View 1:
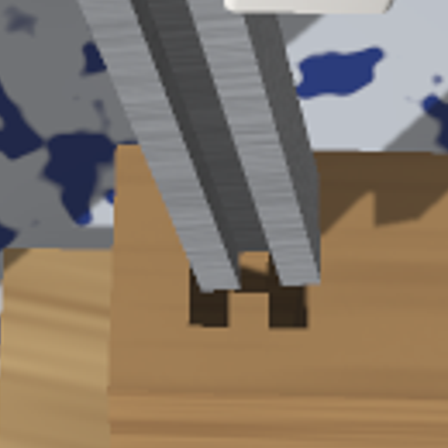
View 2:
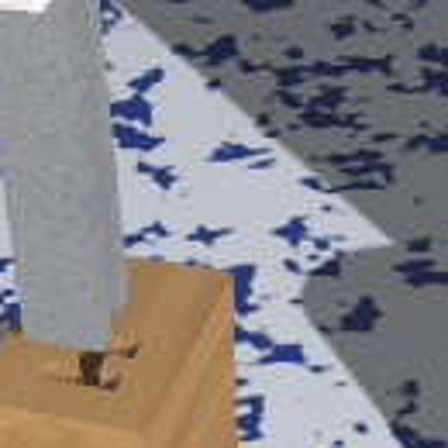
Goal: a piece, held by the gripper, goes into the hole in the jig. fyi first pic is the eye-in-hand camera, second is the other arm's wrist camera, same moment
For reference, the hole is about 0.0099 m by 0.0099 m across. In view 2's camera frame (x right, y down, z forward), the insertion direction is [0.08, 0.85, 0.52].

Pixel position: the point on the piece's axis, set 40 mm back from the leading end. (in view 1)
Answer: (187, 16)
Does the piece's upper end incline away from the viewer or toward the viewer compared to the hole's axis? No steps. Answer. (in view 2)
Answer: Toward
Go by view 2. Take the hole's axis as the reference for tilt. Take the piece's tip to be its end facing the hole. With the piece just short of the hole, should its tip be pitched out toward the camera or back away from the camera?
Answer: Out toward the camera
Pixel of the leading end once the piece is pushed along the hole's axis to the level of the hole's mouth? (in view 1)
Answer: (258, 255)
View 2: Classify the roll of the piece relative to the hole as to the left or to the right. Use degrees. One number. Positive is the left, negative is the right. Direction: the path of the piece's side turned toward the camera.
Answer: -2
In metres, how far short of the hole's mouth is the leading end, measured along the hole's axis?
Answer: 0.0046 m
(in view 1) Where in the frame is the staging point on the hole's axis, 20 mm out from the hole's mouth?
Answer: (259, 173)
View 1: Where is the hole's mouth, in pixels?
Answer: (249, 271)
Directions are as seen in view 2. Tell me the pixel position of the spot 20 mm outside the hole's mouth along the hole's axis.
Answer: (80, 214)
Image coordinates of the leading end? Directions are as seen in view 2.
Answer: (77, 320)
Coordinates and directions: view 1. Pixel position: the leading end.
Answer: (261, 234)
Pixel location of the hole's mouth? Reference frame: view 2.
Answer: (88, 358)
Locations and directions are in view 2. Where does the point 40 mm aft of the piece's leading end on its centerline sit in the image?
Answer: (45, 52)
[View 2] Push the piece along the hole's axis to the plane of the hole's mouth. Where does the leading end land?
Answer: (79, 352)
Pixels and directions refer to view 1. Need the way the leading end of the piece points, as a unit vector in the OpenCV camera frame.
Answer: [0.18, 0.32, 0.93]
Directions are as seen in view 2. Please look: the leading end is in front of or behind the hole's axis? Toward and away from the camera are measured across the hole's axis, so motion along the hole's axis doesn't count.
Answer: Behind
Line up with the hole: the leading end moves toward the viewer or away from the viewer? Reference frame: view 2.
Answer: Toward
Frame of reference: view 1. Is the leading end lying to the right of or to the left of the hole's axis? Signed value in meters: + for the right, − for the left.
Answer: 0.0006
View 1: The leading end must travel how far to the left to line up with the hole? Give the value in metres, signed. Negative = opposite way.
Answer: 0.0006
